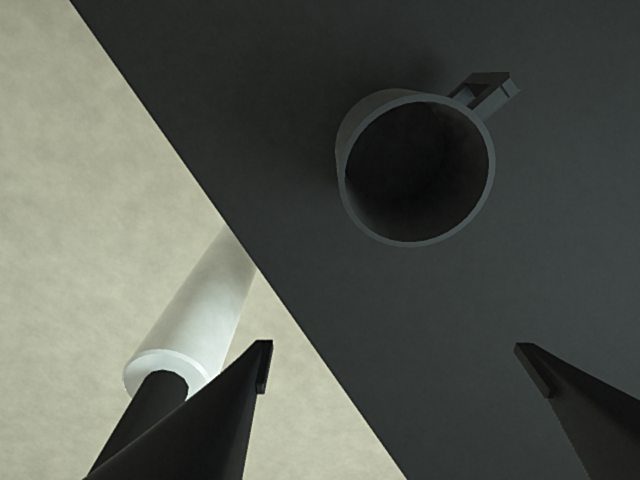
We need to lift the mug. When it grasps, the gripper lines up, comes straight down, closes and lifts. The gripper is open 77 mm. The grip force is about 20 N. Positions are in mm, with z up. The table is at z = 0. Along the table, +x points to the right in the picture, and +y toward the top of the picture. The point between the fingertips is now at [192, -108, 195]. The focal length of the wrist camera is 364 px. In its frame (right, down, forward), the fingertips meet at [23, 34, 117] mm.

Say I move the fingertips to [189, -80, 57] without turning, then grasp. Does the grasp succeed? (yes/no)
yes

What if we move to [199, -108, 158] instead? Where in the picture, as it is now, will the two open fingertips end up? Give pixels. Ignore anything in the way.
[302, 284] and [489, 286]

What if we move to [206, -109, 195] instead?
[317, 346] and [558, 349]
